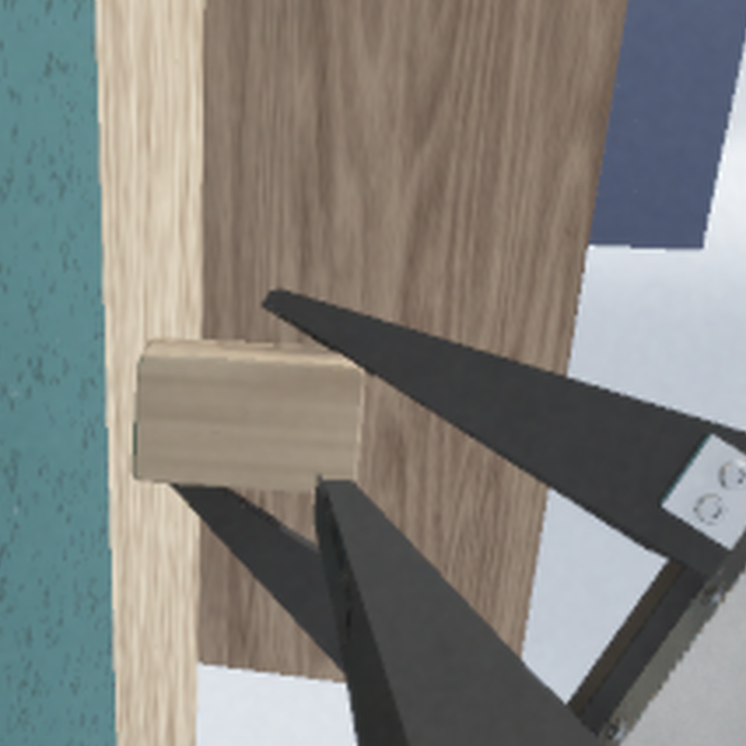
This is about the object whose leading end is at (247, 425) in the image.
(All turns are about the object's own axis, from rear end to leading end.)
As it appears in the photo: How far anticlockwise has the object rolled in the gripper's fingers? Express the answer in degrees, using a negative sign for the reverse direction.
29

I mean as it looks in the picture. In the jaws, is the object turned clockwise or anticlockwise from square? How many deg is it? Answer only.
29° anticlockwise
